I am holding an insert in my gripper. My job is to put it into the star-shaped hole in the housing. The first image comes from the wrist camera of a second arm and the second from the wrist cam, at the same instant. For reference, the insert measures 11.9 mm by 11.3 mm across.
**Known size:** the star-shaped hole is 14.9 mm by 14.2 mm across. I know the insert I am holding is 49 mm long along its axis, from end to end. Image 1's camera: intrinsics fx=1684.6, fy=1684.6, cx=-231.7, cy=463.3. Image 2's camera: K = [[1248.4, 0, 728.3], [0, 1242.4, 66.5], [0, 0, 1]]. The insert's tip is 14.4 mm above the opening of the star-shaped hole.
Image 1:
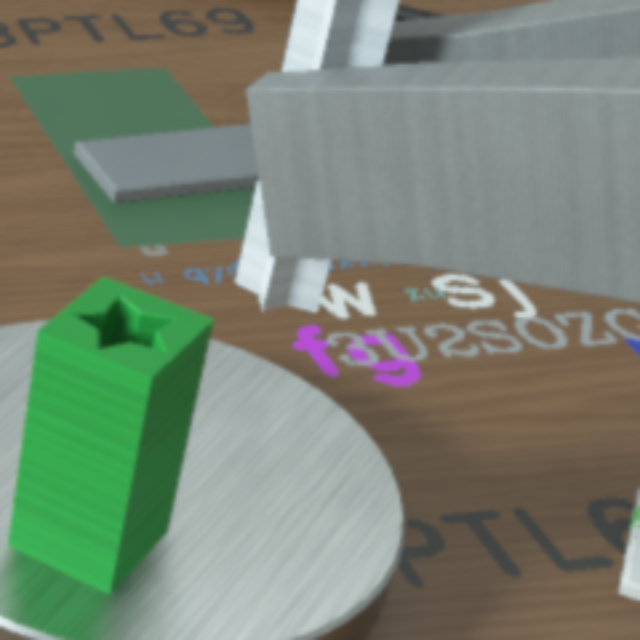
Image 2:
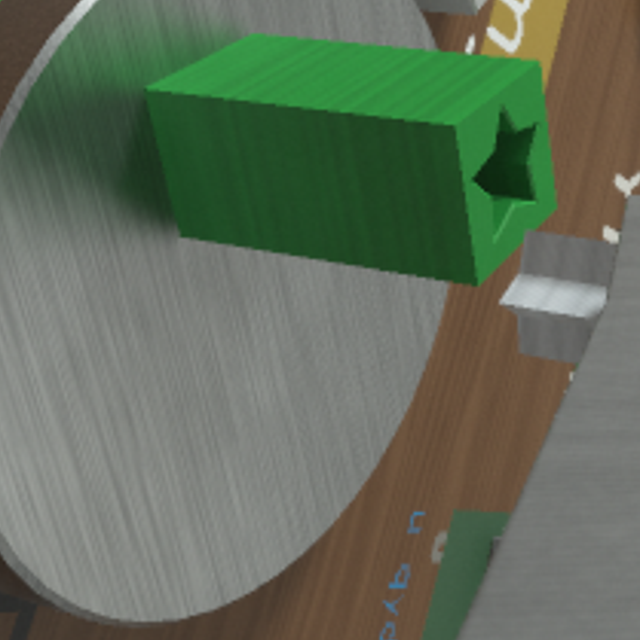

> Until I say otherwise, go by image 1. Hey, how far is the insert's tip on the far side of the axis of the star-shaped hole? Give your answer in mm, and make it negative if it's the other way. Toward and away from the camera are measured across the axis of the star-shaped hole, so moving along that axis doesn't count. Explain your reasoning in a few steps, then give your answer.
Image 1: tip at (281, 291), star-shaped hole at (126, 324)
Image 2: tip at (532, 287), star-shaped hole at (510, 170)
Let g be the gap along the axis, d the offset away from image 1's camera, and s the offset to the right in image 1
s ≈ 20.0 mm
In image 1 it looks 7.7 mm out along the axis: 0.85 g + 0.53 d - 0.02 s = 7.7
In image 2 it looks 10.7 mm across the axis (down is positive): 0.64 d + 0.77 s = 10.7
Solving: g = 14.1 mm, d = -7.3 mm
Final answer: -7.3

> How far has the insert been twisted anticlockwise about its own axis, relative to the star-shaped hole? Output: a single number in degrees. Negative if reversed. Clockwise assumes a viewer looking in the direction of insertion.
0

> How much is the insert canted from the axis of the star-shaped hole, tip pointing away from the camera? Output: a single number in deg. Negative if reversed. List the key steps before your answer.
If it were straight, the insert would be seen about 60° from end-on
It's seen about 60° from end-on
Its back end leans 60 - 60 = 0°
Final answer: 0

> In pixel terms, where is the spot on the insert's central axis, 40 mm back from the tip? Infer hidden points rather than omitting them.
(349, 11)

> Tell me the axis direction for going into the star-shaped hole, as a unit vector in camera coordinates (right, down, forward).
[-0.02, 0.79, 0.62]

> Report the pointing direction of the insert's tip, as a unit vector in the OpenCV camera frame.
[-0.02, 0.79, 0.62]

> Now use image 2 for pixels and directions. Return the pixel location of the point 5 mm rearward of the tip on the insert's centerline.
(580, 294)

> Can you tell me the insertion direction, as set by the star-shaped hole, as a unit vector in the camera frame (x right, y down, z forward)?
[-0.94, -0.09, 0.34]

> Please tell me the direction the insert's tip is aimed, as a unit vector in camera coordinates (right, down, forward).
[-0.94, -0.09, 0.34]

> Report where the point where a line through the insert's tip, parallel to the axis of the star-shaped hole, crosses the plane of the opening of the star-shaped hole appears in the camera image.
(403, 265)

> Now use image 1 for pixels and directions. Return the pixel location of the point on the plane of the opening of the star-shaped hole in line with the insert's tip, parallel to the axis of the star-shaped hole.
(260, 377)
